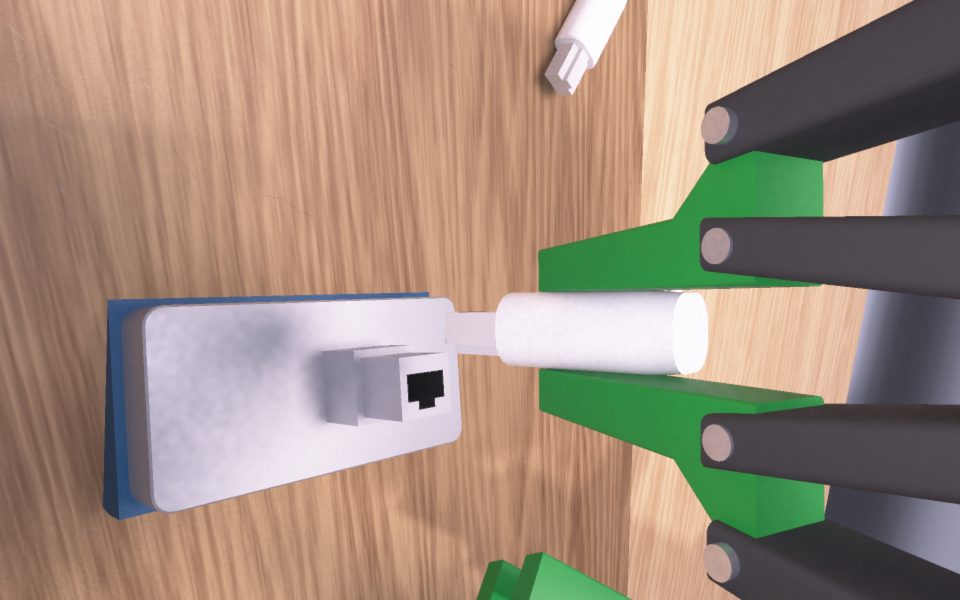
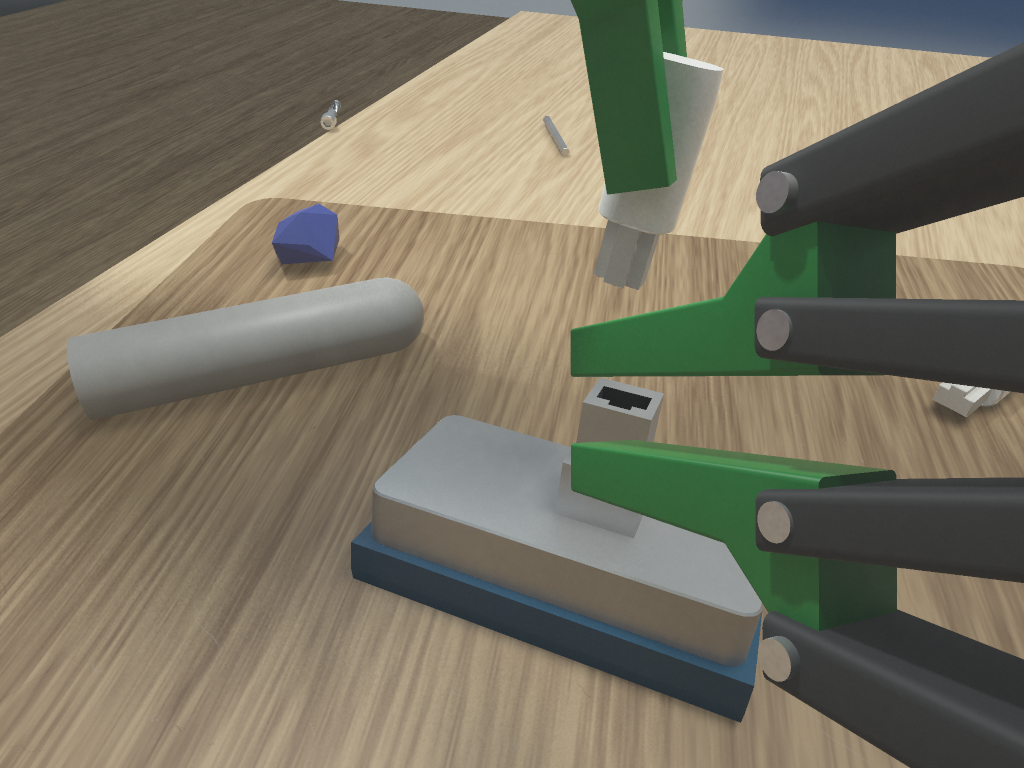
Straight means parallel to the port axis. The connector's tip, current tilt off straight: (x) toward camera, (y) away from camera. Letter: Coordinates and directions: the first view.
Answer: x
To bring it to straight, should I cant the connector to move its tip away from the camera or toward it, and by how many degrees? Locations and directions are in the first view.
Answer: Tip away from the camera, 7°
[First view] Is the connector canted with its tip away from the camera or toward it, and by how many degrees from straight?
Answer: Tip toward the camera, 7°
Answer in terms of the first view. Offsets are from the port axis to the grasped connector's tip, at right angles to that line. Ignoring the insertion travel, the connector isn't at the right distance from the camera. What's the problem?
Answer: It's too close to the camera.
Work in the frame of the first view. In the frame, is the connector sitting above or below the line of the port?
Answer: Above
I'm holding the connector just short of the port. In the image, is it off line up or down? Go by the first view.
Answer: up
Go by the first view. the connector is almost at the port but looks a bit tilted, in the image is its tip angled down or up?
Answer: its tip is angled up.
